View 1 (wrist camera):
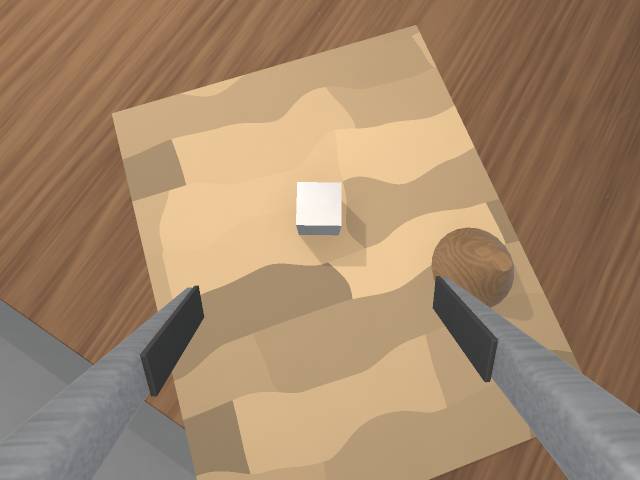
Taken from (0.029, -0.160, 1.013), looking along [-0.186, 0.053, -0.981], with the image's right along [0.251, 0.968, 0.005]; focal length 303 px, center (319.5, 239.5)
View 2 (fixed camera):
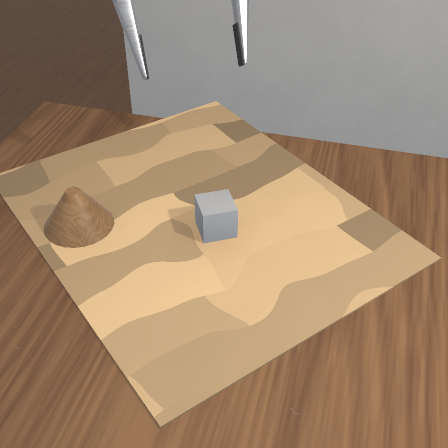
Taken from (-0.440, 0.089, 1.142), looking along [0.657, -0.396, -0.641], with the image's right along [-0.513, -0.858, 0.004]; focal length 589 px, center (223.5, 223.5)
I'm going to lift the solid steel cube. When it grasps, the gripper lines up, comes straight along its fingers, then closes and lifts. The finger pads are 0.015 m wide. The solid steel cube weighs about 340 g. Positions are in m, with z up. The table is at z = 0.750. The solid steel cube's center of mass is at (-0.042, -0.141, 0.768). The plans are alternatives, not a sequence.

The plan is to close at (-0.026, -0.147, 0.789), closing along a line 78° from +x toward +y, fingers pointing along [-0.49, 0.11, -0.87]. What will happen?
The fingers miss it, and close on air.

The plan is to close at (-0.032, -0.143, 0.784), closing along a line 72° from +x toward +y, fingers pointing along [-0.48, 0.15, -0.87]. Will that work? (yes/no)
yes

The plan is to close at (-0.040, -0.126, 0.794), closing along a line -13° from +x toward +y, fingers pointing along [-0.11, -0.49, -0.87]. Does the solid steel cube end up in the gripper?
No
